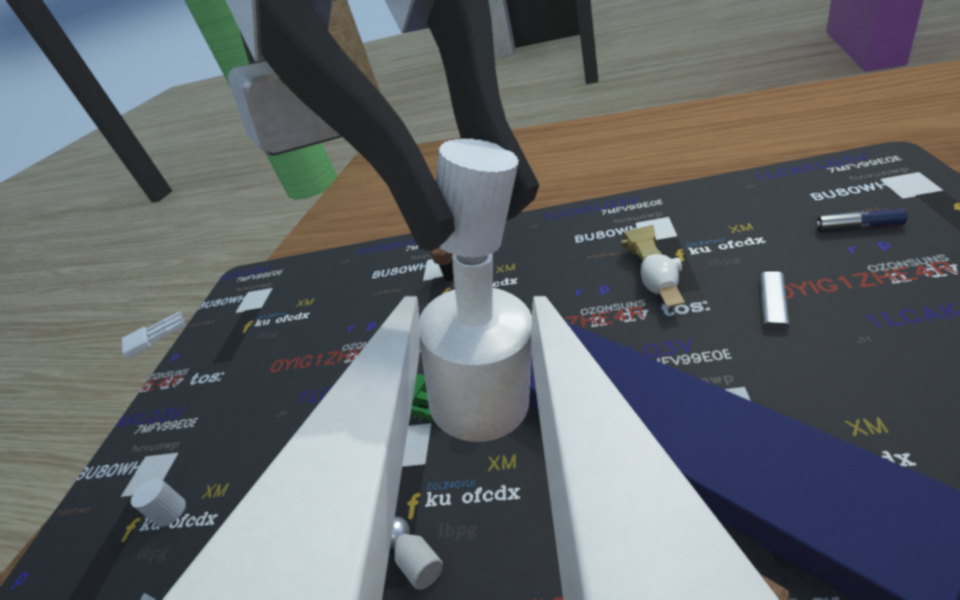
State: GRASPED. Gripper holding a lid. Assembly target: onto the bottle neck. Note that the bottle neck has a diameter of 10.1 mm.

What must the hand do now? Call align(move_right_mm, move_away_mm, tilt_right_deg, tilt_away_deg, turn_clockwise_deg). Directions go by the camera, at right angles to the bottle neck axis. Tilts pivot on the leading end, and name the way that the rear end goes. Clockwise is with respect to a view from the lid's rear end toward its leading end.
align(1.4, 6.2, -11, -3, 0)
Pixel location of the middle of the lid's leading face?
(465, 237)
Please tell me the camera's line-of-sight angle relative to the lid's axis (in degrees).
60°
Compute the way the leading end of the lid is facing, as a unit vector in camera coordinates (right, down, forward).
[-0.16, 0.79, 0.60]
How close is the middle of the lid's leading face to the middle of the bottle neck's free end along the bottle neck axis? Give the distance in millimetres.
9.7 mm
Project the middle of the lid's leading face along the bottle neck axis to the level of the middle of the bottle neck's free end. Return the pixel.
(467, 270)
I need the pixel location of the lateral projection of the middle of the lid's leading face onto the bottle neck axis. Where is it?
(470, 222)
